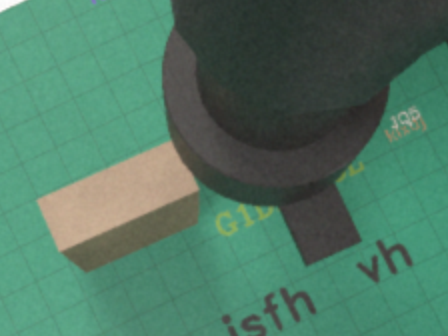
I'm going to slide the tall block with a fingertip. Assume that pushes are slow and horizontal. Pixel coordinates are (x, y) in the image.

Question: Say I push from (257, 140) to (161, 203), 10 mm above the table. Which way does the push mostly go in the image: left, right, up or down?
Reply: left

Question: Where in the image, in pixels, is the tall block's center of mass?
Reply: (126, 212)

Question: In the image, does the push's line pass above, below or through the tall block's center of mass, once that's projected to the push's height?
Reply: Through it

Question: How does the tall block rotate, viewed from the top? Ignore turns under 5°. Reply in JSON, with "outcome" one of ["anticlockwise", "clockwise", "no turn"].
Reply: {"outcome": "no turn"}
